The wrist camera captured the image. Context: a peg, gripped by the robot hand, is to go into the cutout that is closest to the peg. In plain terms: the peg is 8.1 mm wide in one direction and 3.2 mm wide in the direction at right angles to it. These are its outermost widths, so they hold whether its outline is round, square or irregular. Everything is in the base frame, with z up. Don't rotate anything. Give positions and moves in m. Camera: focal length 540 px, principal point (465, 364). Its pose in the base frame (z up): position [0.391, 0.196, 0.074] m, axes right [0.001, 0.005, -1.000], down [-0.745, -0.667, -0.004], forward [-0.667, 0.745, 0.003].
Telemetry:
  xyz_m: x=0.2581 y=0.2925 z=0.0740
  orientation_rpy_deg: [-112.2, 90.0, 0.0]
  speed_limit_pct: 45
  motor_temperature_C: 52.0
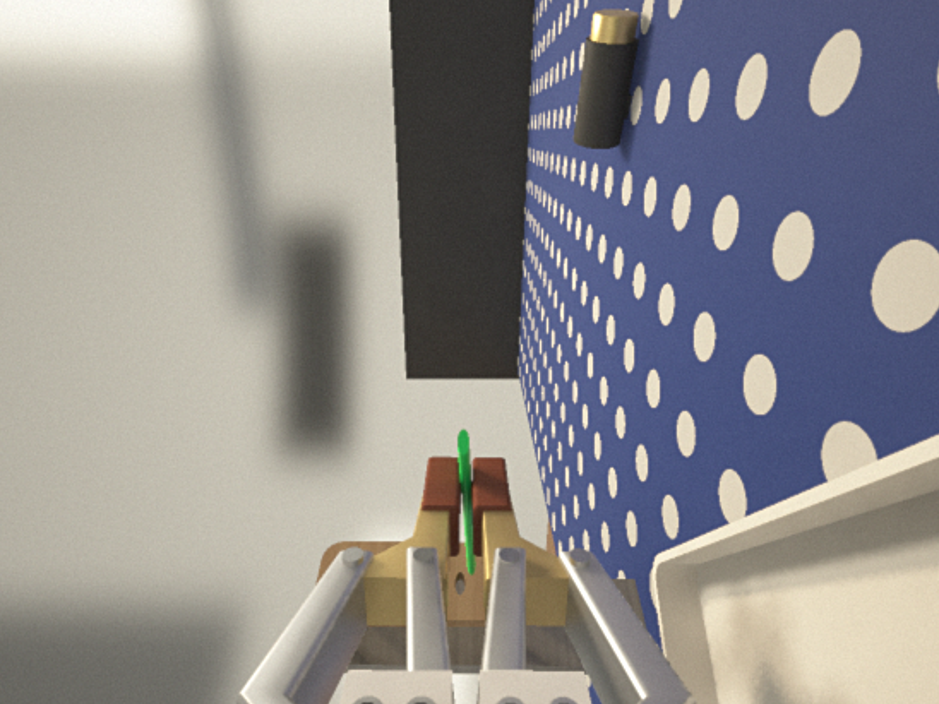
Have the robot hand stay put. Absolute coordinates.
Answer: x=0.2581 y=0.2925 z=0.0740
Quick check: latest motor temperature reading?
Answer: 52.0 C
